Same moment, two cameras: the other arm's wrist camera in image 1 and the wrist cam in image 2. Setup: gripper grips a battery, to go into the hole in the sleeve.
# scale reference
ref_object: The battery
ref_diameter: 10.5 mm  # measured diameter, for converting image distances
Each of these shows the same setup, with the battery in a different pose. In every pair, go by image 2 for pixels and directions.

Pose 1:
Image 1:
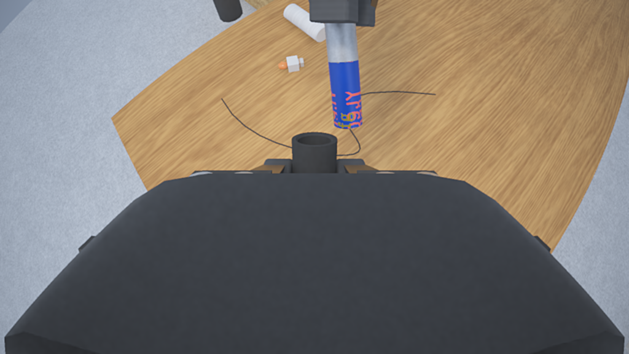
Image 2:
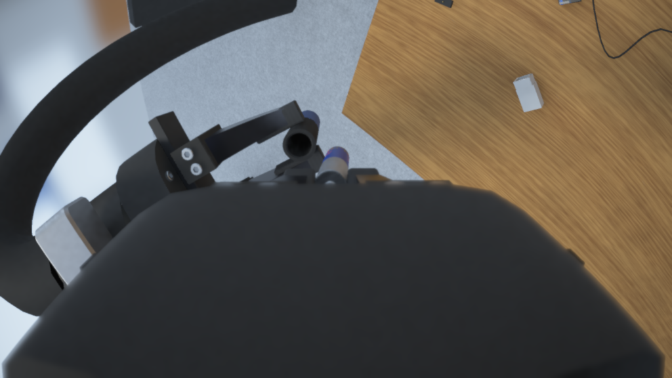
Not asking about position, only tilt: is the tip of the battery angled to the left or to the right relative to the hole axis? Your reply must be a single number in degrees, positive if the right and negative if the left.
5

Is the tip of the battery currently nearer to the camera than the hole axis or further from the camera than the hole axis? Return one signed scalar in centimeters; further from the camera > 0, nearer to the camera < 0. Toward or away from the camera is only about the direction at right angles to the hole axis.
0.31

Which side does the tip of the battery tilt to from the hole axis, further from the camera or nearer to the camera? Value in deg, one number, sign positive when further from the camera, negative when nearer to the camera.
4

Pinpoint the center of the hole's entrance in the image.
(299, 145)

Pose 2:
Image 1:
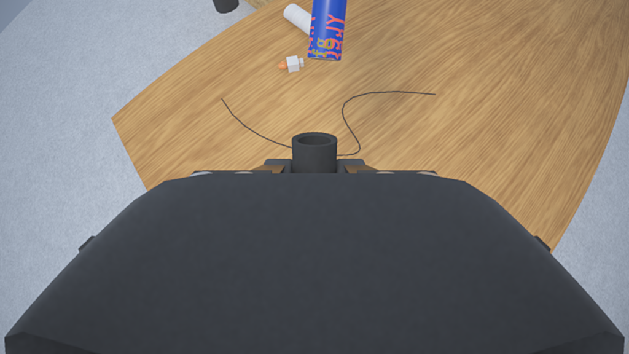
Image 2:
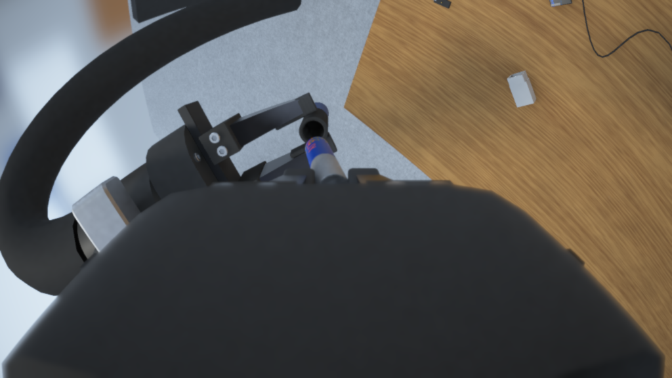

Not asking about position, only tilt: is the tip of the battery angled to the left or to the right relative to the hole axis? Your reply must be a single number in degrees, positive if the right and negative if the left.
-9

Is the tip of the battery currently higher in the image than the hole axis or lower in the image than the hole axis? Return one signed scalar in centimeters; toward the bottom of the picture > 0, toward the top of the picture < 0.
0.19

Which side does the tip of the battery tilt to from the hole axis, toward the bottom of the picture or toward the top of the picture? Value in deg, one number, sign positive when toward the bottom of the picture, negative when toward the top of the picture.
-2

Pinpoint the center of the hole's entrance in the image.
(313, 131)
